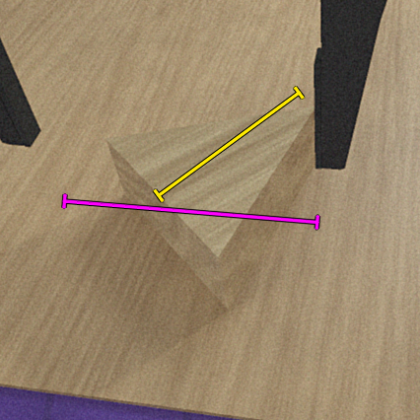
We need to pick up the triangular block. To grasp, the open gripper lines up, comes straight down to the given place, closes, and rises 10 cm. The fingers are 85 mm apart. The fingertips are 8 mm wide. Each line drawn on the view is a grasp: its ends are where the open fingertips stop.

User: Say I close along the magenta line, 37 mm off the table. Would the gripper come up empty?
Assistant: Yes
